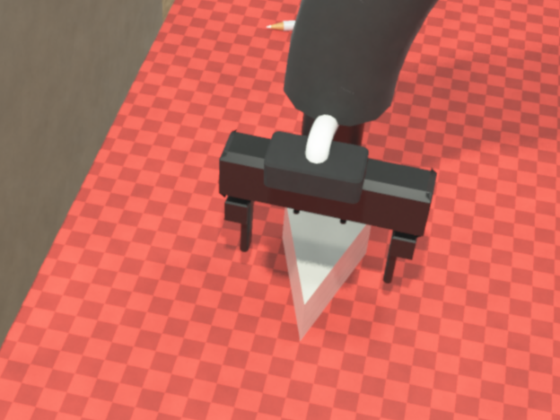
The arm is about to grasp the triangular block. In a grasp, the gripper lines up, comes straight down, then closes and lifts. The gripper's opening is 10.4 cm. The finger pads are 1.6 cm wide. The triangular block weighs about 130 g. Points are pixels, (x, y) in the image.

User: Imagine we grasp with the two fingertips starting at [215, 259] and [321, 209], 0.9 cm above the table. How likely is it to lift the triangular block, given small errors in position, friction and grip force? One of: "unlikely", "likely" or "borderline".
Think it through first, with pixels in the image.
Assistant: Way in: clear.
The fingers overlap it by 3.3 cm from their tips.
They only catch its edge, so the first finger pushes it aside.
Answer: unlikely
